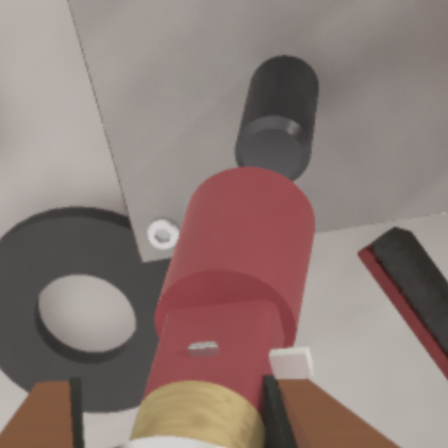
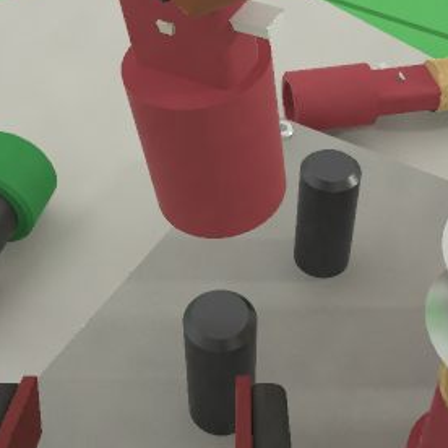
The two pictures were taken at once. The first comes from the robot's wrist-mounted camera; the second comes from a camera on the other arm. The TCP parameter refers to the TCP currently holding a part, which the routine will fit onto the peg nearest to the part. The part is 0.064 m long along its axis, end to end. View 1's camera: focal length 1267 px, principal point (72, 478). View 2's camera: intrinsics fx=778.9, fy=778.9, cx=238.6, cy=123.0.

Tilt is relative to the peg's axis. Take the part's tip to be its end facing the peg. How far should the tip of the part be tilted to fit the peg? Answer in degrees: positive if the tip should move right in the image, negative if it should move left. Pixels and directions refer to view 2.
-7°

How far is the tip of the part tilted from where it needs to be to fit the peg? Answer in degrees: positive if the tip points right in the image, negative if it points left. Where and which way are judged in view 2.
+7°

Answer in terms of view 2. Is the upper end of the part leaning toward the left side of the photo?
Yes

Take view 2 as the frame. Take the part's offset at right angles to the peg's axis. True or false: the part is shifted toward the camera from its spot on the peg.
False

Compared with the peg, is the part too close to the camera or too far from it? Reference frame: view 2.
Too far

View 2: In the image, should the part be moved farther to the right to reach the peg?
No

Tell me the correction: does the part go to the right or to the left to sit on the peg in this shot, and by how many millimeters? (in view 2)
To the left, 0.6 millimeters

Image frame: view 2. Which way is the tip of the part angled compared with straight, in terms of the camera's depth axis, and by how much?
Away from the camera, 3°

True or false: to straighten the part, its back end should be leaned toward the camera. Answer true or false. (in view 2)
false

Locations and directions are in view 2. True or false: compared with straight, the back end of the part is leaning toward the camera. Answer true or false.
true
